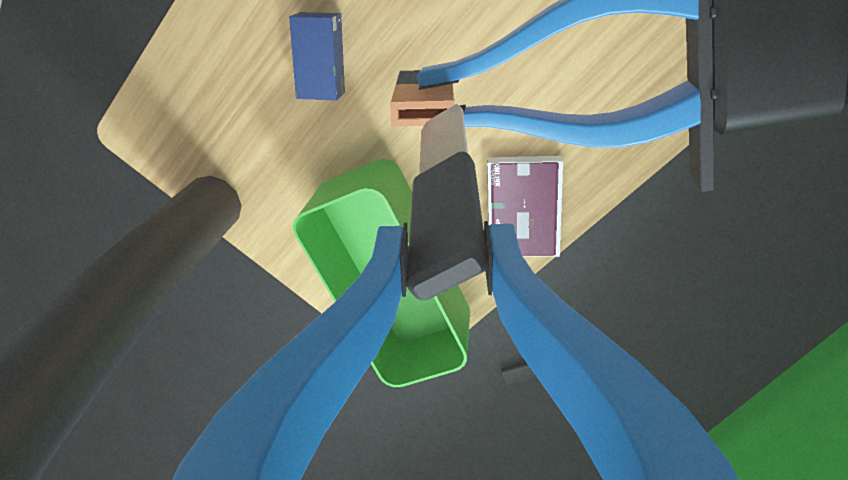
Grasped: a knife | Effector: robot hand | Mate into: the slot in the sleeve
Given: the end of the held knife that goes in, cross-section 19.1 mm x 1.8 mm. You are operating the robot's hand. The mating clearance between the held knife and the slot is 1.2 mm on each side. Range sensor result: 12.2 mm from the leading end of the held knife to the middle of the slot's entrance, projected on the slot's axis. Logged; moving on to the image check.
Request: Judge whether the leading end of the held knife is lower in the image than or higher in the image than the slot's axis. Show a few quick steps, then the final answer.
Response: Tip at [441, 113], slot at [422, 113]
Gap along the axis ≈ 12.2 mm
Pushed straight in, it lands at [441, 106]
Its miss has a component of 7.5 px toward the top of the picture
Scale that way ≈ 2.24 px/mm
Offset = 7.5 / 2.24 = 3.3 mm
=> Higher

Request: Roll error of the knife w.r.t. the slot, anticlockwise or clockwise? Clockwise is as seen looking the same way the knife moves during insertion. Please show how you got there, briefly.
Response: Across its tip, its midline runs from [426, 122] to [457, 104]
Matched to the slot, that would run from [423, 114] to [459, 113]
So it's rolled about 31° anticlockwise
=> Anticlockwise

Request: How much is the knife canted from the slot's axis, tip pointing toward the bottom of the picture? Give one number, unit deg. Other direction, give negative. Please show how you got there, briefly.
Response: Tip at [441, 113]
50 mm back along its center line: [443, 164]
If it were straight, that would be at [442, 152]
The difference has a component of 12.2 px toward the bottom of the picture
At about 2.72 px/mm, that's 12.2 / 2.72 = 4.5 mm
Its tail end leans asin(4.5 / 50) = 5° that way, so its tip points toward the top of the picture
=> -5

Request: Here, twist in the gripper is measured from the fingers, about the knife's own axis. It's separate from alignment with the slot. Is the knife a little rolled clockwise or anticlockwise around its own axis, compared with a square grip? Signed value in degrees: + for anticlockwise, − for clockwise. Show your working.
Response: Across its tip, its midline runs from [426, 122] to [457, 104]
Square in the fingers, that would run from [423, 114] to [459, 113]
So it's rolled about 31° anticlockwise
=> +31
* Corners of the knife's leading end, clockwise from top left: [426, 122], [456, 103], [457, 105], [427, 123]
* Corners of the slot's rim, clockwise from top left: [398, 109], [446, 108], [446, 117], [398, 118]
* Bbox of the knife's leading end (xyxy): [426, 103, 457, 123]
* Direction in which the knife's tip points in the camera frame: [0.01, -0.53, 0.85]
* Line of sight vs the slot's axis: 15°
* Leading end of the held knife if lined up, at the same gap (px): [421, 121]
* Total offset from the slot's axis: 9.1 mm
